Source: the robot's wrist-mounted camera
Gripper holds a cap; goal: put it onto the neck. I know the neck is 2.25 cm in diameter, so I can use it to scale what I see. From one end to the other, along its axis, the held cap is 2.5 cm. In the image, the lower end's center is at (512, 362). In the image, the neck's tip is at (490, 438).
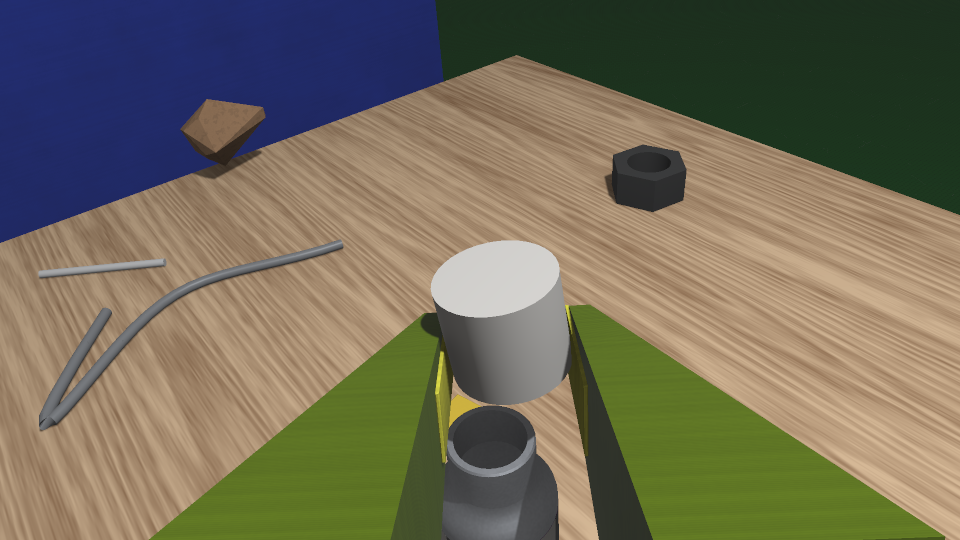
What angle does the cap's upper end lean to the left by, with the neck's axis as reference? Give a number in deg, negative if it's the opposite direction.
+6

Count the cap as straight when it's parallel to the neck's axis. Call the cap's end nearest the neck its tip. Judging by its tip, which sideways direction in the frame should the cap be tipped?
Left

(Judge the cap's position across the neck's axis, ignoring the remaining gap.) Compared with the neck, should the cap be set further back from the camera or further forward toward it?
Further forward

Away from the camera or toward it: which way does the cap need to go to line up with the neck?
toward

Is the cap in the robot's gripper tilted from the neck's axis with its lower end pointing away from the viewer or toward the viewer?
toward

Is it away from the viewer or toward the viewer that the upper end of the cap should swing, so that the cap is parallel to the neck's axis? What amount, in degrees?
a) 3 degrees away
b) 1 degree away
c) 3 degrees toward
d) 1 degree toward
c

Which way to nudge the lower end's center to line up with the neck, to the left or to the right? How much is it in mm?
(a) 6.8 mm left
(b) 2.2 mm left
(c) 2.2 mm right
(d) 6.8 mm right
a

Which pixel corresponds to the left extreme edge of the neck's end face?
(446, 441)

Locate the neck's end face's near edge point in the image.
(492, 474)

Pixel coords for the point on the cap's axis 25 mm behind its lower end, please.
(494, 277)

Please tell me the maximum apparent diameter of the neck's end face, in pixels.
87 px

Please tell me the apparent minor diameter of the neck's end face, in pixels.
68 px

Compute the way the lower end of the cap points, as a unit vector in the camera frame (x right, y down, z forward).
[0.18, 0.82, 0.54]

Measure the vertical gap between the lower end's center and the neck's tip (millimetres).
18.9 mm

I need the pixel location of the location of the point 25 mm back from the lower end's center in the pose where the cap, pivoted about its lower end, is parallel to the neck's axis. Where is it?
(507, 279)

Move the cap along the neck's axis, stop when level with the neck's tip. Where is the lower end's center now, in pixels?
(515, 416)
